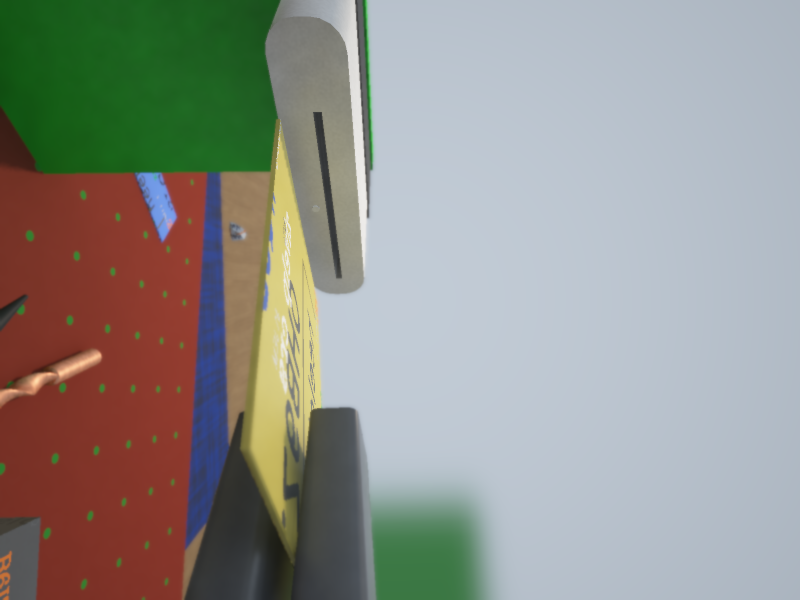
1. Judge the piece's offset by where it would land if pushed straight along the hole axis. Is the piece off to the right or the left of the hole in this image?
The left

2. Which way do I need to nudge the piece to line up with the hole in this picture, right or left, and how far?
Right, 7.2 mm

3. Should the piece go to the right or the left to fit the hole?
It should go to the right.

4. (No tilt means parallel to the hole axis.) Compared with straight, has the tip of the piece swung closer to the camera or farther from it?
farther

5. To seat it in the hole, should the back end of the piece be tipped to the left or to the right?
left

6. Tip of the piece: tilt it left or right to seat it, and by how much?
Right by 5°

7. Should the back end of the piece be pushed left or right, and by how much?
Left, 5°

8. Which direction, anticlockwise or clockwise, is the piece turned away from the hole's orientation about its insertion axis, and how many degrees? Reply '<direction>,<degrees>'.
anticlockwise,2
